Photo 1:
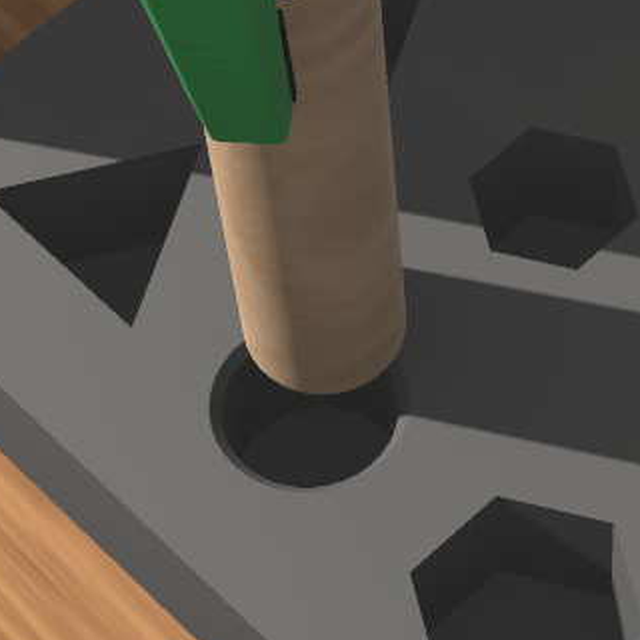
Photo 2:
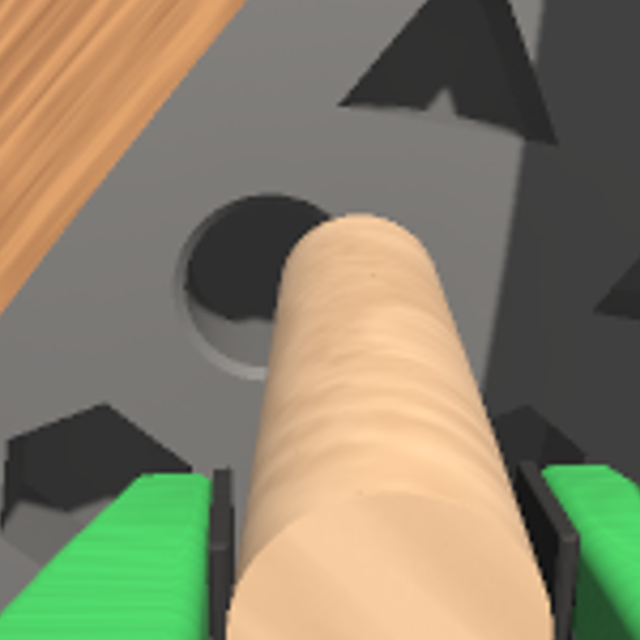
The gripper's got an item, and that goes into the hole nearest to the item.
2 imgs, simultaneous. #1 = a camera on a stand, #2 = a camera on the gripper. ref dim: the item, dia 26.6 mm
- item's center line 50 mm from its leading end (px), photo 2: (368, 389)
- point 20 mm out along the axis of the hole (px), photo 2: (271, 319)
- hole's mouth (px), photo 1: (309, 403)
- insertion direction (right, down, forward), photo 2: [-0.01, -0.34, 0.94]

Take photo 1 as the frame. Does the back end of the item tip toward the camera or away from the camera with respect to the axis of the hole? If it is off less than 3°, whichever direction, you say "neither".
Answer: toward

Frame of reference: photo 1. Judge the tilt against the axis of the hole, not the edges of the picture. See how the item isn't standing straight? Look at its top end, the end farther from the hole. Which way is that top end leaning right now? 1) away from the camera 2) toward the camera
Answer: 2
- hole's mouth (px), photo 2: (269, 289)
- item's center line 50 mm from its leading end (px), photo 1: (303, 163)
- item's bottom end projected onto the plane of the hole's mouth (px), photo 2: (358, 292)
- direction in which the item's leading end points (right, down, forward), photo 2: [0.06, -0.35, 0.94]
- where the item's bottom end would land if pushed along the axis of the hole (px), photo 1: (325, 323)
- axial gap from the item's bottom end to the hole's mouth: 1 mm
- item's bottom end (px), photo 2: (359, 293)
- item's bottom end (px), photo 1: (324, 320)

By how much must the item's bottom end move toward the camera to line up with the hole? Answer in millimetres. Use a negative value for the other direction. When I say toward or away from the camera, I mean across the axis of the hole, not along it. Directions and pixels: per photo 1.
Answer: 14

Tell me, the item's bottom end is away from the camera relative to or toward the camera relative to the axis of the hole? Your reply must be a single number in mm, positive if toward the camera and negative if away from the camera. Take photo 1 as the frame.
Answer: -14
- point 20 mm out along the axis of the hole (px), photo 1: (299, 339)

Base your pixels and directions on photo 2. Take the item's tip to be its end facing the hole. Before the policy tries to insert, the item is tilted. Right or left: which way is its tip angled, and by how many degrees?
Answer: Right, 4 degrees

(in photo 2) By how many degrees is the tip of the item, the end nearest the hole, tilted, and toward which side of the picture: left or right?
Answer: 4° to the right
